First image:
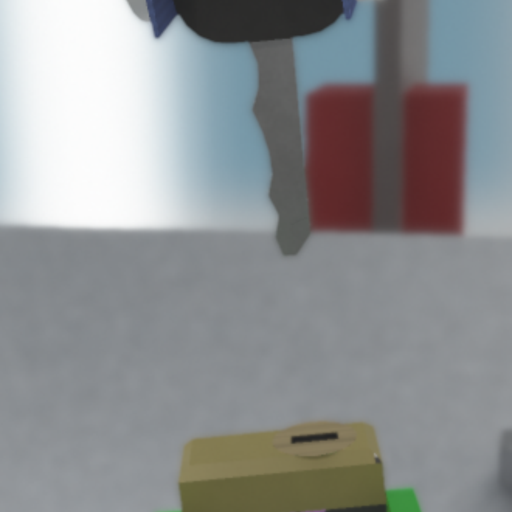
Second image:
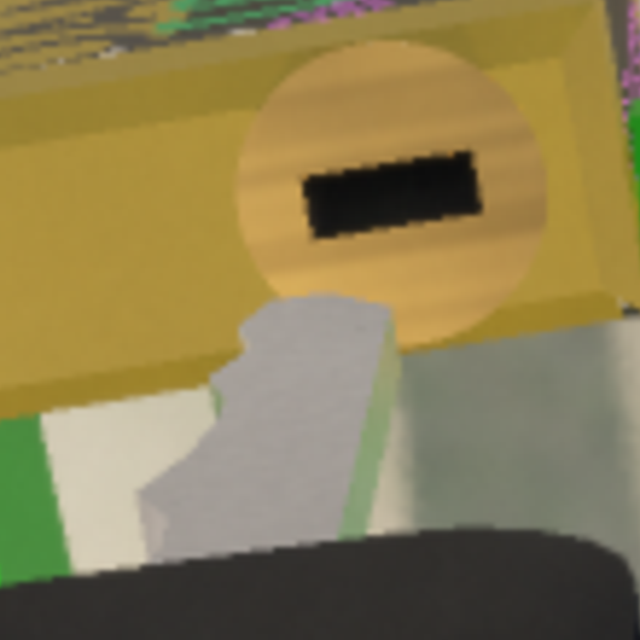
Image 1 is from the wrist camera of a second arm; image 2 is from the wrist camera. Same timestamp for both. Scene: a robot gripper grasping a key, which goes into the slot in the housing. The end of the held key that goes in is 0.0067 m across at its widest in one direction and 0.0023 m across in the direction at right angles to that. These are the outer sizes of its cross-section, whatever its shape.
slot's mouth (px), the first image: [314, 438]
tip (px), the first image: [290, 253]
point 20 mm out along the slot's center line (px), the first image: [301, 311]
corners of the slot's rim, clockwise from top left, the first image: [290, 436], [337, 432], [338, 439], [291, 444]
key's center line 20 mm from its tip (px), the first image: [276, 115]
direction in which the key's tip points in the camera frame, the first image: [0.10, 0.94, 0.32]
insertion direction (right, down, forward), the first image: [0.10, 0.95, 0.30]
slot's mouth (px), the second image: [392, 194]
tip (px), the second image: [305, 327]
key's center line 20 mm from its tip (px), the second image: [254, 501]
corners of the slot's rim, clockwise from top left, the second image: [299, 176], [472, 148], [484, 212], [312, 240]
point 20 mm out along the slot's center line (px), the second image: [356, 310]
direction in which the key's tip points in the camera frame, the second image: [-0.03, -0.32, 0.95]
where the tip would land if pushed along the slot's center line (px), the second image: [363, 160]
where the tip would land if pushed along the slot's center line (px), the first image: [308, 434]

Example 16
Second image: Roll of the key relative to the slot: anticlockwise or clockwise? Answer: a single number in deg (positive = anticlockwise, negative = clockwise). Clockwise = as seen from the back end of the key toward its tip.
-2

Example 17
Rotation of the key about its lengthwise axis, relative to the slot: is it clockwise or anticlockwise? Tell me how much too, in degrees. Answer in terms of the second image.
clockwise, 2°

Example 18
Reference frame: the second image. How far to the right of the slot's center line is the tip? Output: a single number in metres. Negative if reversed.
-0.001

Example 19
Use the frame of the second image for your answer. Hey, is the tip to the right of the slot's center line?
no

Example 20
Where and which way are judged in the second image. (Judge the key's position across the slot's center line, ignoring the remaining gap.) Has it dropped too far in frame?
No

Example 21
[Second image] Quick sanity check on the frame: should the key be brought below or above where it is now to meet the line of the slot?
Below

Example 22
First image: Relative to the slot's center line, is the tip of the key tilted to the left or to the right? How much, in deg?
0°
